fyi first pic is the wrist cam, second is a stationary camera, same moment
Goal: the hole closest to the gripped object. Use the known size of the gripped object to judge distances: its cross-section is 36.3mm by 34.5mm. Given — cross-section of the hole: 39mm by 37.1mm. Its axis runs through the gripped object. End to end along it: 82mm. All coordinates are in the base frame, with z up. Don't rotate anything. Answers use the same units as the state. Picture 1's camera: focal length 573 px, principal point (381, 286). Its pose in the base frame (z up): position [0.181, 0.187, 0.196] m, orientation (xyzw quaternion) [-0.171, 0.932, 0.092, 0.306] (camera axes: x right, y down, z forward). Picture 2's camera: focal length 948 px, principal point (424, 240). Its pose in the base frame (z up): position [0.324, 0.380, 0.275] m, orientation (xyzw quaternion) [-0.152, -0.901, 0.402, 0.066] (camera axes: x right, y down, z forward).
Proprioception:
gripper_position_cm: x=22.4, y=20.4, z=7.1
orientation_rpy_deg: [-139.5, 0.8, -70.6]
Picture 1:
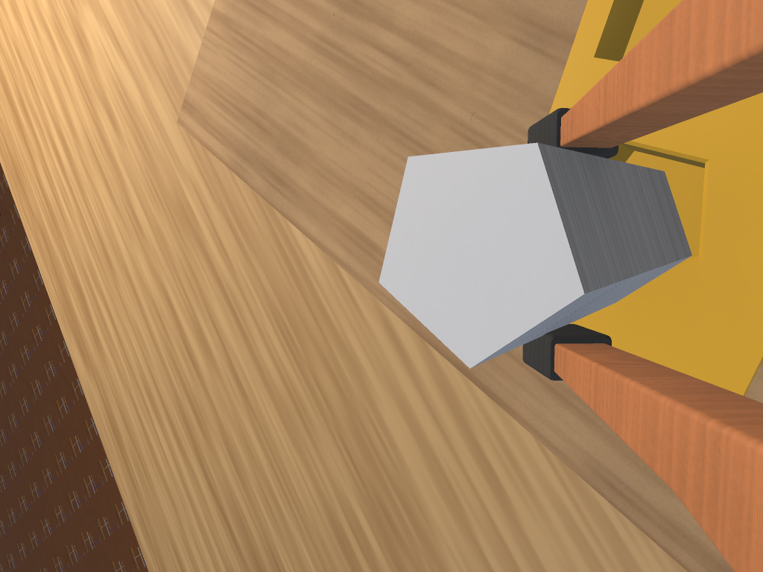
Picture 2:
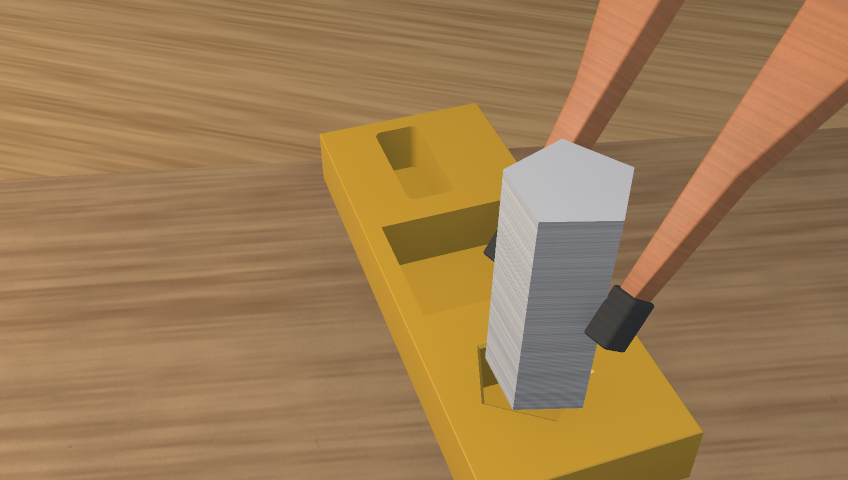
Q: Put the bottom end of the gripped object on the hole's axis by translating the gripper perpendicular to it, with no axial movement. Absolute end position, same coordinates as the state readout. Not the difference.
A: x=22.4, y=19.8, z=7.1
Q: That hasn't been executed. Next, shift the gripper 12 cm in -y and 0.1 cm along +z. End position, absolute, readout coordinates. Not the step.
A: x=22.4, y=8.4, z=7.2
